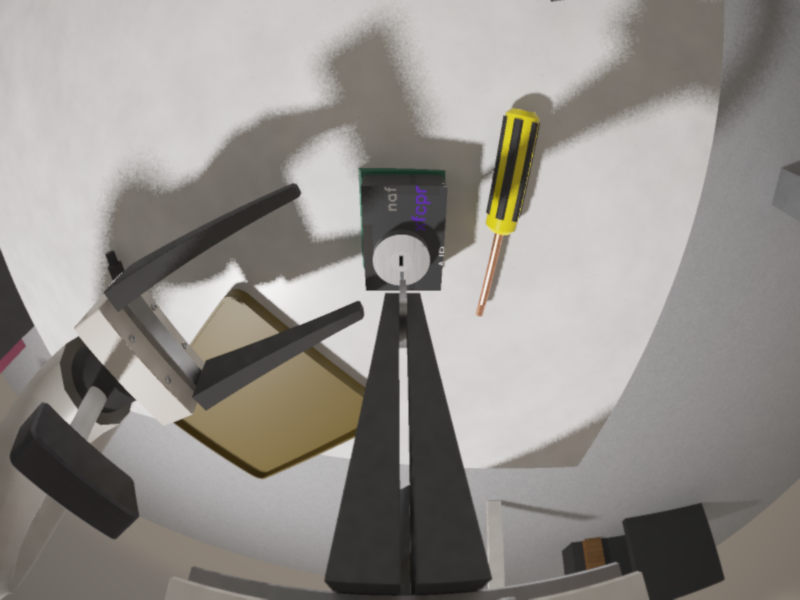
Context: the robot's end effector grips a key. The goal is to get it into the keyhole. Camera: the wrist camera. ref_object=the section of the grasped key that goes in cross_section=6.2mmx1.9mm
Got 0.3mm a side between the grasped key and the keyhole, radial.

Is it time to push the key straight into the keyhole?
Yes. It's lined up and straight, so guide it straight in.
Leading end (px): (402, 273)
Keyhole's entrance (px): (401, 261)
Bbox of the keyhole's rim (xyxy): [399, 255, 403, 266]
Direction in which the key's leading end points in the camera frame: [0.00, -0.56, 0.83]
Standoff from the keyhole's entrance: 14 mm
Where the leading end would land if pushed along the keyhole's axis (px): (401, 260)
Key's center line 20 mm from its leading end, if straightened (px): (402, 294)
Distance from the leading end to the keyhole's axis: 0 mm
